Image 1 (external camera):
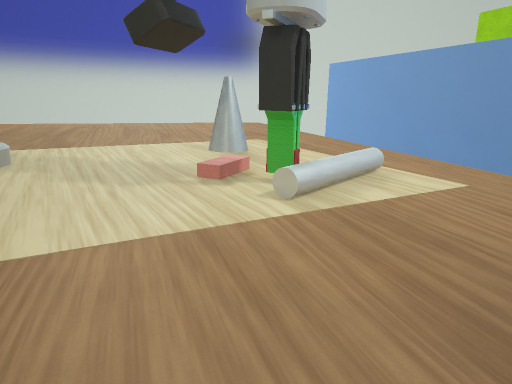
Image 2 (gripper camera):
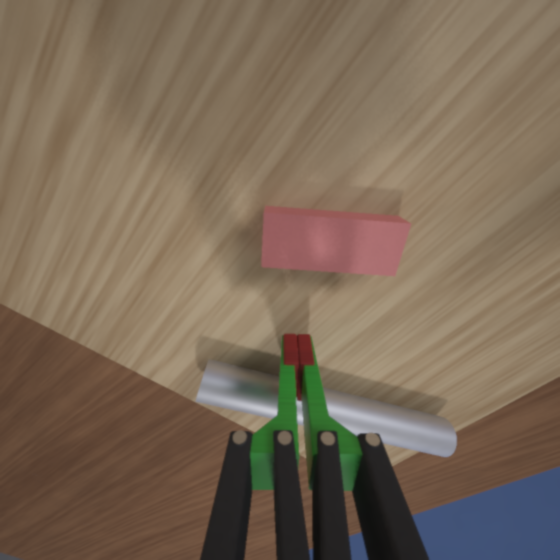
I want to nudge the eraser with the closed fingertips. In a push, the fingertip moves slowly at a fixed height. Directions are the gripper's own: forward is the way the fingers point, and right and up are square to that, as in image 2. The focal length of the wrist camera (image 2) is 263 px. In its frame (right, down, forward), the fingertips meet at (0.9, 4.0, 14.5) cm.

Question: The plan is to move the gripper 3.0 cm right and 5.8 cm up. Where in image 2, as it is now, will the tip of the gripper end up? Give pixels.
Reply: (368, 254)

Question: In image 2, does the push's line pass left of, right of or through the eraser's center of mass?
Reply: Right of it

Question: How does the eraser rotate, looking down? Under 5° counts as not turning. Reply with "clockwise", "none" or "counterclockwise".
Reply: counterclockwise

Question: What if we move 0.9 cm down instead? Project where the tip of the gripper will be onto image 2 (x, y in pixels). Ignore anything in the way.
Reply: (295, 364)

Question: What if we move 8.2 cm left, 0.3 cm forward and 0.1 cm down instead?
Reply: (149, 347)

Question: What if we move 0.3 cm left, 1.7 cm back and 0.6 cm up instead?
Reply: (291, 368)

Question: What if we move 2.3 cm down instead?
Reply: (294, 382)

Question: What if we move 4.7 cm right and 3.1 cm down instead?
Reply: (371, 392)
